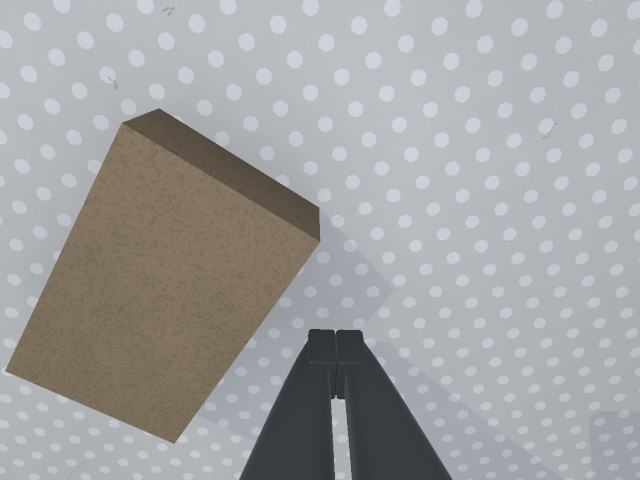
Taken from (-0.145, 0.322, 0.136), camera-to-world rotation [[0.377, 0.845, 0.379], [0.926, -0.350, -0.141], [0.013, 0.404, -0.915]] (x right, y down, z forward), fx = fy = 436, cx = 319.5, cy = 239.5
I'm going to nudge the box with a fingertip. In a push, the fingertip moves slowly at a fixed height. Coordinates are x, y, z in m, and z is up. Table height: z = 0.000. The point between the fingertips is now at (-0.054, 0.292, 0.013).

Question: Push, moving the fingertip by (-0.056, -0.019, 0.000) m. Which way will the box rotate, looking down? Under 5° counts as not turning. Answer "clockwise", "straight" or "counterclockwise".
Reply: counterclockwise

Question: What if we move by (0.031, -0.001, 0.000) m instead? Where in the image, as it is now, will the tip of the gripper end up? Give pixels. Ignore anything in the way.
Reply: (363, 409)

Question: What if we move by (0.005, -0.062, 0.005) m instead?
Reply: (179, 421)

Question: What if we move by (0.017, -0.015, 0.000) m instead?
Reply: (312, 394)
